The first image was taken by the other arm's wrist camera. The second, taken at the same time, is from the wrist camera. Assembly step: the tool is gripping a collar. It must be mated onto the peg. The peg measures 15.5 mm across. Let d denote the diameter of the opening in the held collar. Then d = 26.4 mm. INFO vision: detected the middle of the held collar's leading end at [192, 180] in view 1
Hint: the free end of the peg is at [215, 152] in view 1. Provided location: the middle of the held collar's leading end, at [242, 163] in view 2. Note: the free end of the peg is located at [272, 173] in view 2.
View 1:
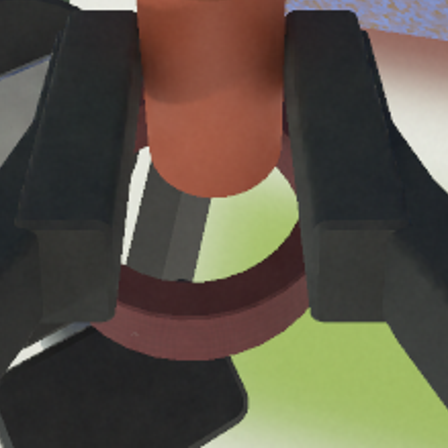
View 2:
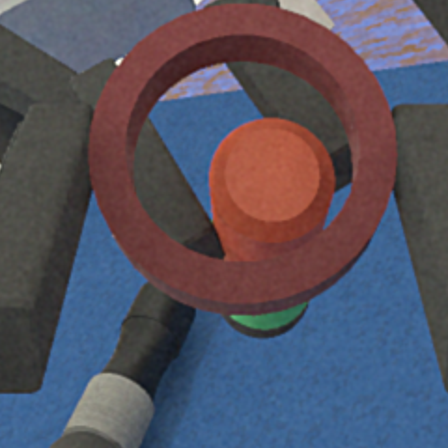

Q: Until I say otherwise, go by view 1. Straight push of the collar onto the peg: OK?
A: Yes. It's lined up and straight, so slide it straight on.
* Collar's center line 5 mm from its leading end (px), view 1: [193, 206]
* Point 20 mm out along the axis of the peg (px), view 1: [218, 251]
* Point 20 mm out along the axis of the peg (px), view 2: [277, 116]
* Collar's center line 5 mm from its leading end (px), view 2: [242, 150]
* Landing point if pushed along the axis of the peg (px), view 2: [242, 167]
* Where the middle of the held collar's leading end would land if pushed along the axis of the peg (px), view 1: [192, 170]
